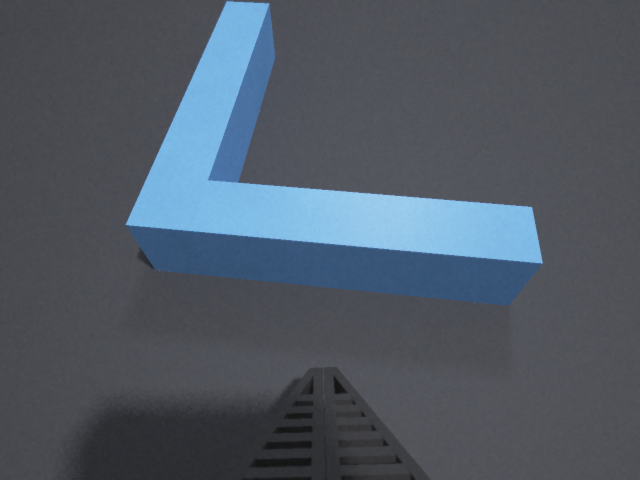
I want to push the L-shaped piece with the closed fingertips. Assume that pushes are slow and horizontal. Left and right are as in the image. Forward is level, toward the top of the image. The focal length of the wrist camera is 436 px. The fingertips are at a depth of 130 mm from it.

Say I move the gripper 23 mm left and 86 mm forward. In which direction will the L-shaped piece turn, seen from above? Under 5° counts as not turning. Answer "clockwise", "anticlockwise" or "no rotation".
no rotation

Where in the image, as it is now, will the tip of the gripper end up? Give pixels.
(267, 174)
